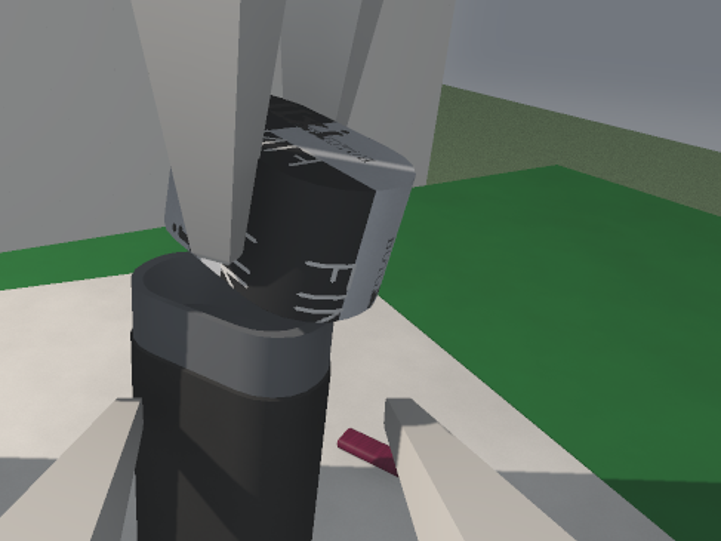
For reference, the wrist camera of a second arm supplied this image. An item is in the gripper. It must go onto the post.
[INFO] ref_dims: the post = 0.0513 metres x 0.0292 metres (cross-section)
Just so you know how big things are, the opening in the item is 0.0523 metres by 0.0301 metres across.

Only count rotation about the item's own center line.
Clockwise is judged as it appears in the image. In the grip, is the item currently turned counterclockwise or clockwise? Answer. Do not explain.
Clockwise

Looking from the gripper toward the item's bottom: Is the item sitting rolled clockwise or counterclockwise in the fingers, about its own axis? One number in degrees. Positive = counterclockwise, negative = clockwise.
-21.9

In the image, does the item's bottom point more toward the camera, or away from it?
Away
